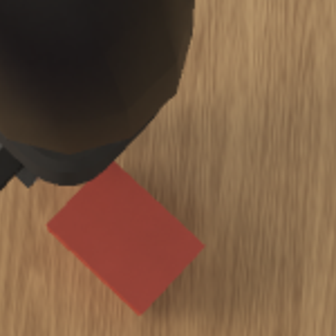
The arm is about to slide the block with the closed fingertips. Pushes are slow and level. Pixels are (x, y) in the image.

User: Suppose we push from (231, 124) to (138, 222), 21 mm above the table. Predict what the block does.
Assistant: It slides along with almost no turn.
